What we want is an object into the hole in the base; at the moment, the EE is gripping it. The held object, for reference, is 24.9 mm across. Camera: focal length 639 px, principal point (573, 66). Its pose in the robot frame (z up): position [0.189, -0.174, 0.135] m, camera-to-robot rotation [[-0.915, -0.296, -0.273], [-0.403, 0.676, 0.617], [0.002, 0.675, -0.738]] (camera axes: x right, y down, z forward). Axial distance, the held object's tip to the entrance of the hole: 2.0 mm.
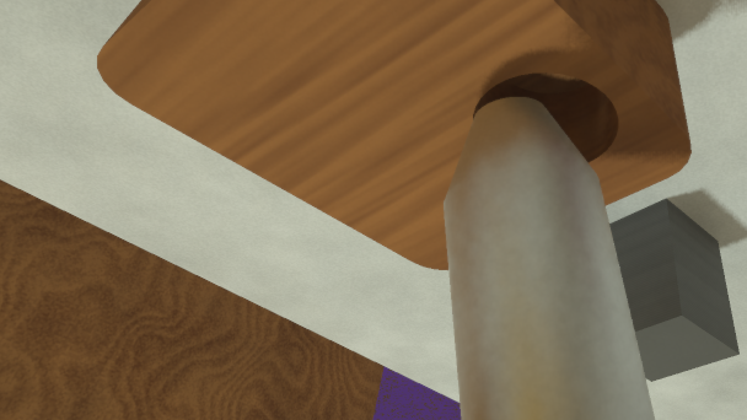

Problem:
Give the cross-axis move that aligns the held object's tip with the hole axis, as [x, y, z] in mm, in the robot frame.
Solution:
[-7.3, 1.8, 0.0]

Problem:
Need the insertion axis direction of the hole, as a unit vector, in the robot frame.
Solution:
[0.00, 0.00, -1.00]

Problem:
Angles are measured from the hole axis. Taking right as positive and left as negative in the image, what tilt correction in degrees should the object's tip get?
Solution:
12°

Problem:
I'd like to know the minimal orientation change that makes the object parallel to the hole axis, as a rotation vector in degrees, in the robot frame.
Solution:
[8, 15, 0]

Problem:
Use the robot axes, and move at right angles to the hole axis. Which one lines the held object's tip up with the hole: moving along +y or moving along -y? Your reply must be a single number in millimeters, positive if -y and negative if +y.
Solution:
-2

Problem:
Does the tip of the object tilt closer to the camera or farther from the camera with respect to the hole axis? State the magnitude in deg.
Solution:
closer, 12 deg

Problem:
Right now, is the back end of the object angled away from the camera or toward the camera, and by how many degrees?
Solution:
Away from the camera, 12 degrees

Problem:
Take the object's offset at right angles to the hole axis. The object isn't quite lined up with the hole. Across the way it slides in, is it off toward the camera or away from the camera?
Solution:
toward

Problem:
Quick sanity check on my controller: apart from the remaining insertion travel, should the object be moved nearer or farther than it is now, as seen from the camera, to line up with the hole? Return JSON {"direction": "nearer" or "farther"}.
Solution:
{"direction": "farther"}
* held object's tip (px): (510, 116)
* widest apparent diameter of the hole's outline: 145 px
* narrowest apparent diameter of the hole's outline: 98 px
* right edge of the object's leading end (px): (545, 112)
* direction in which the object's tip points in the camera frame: [-0.19, -0.81, 0.55]
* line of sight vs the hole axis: 48 deg
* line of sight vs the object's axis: 60 deg
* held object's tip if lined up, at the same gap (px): (545, 134)
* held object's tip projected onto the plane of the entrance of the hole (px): (510, 108)
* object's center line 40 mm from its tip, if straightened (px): (487, 348)
